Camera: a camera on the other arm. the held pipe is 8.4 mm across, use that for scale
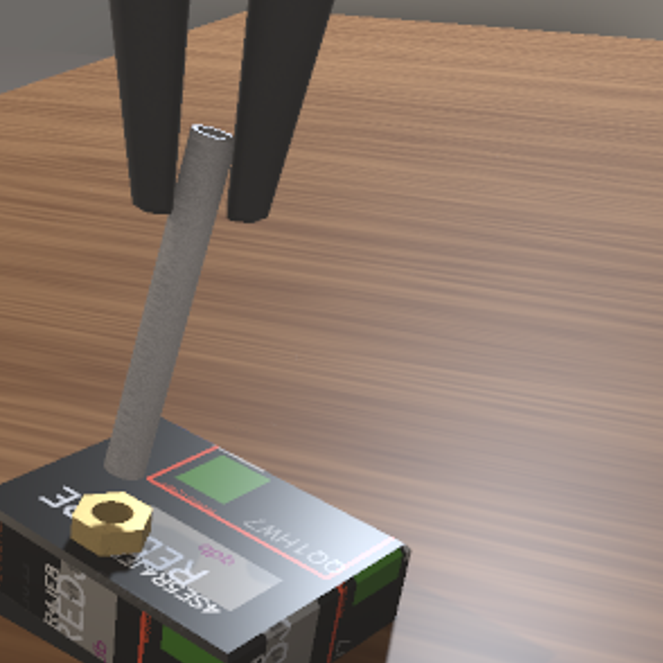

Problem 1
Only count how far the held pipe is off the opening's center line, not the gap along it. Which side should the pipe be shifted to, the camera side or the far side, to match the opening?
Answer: The camera side, 2.7 mm.
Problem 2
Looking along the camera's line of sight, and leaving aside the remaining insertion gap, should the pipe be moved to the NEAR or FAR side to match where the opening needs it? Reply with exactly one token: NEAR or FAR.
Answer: NEAR
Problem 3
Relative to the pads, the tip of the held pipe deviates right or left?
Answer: left
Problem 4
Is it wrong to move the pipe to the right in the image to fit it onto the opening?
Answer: Yes
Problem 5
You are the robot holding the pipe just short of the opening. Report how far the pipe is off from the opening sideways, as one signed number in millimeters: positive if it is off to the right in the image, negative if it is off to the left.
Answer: +1.8 mm
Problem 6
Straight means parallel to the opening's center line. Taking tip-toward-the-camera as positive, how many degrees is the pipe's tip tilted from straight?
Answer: 4 degrees
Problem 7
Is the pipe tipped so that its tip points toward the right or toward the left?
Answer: Its tip points toward the left.
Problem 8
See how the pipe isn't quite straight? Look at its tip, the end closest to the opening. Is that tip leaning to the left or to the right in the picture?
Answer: Left
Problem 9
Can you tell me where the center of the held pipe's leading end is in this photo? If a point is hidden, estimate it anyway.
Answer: [124, 469]
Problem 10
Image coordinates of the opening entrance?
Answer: [112, 512]
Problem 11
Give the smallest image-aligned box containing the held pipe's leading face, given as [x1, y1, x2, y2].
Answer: [104, 459, 144, 480]
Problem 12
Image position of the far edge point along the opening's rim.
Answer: [113, 501]
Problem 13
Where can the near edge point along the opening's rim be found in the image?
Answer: [111, 523]
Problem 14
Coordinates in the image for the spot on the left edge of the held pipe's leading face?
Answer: [104, 464]
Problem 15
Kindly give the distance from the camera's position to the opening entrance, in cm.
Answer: 25.8 cm
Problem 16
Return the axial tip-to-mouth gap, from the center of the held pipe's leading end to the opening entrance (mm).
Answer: 8.6
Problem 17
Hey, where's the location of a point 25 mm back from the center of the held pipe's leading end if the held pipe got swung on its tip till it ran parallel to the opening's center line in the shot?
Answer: [131, 354]
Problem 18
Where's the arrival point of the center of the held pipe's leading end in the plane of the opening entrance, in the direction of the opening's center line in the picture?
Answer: [122, 505]
